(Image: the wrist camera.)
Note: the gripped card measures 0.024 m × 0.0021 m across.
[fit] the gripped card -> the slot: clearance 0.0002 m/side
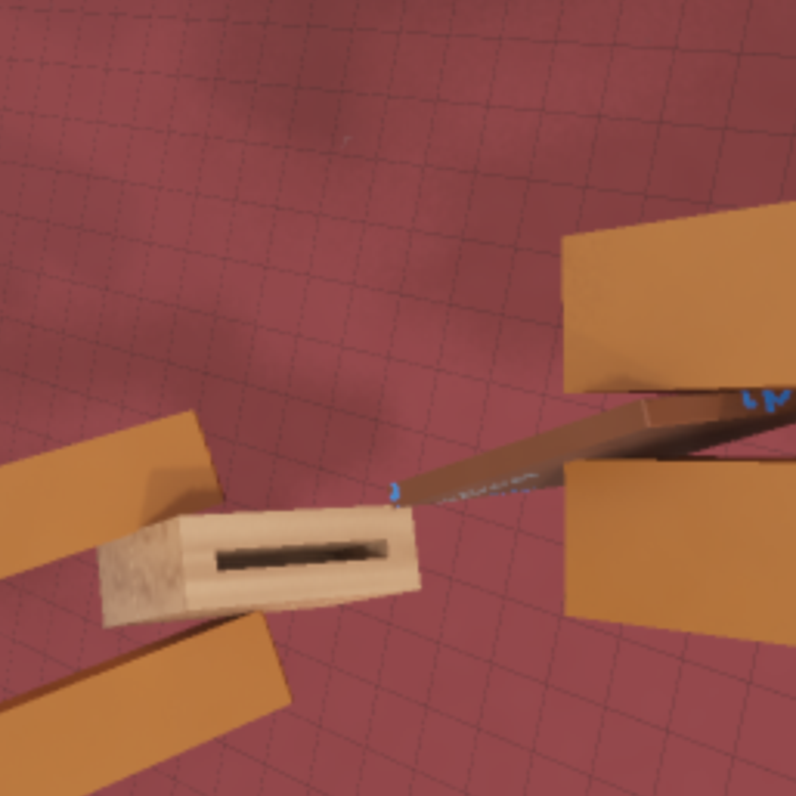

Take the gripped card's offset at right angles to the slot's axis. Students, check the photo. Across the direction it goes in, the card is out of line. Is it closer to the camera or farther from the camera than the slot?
Closer
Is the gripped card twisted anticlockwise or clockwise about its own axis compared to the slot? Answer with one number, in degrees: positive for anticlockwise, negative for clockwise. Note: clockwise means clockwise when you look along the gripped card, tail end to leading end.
4
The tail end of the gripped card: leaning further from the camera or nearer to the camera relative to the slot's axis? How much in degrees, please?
1° further
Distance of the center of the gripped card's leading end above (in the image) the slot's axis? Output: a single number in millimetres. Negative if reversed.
2
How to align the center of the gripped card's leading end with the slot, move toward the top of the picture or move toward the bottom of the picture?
down
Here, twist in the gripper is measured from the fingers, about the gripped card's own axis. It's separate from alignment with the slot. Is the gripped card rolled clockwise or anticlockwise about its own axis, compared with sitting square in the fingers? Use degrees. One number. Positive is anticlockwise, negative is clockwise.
4
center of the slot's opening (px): [305, 554]
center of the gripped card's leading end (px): [494, 484]
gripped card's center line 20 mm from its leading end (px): [646, 436]
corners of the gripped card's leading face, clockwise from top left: [386, 485], [587, 461], [591, 482], [390, 509]
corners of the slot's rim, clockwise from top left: [214, 550], [387, 538], [389, 558], [217, 571]
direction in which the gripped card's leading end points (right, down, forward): [-0.58, 0.22, 0.78]
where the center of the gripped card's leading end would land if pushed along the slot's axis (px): [236, 552]
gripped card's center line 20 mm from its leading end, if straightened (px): [644, 444]
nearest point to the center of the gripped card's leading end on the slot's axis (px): [573, 489]
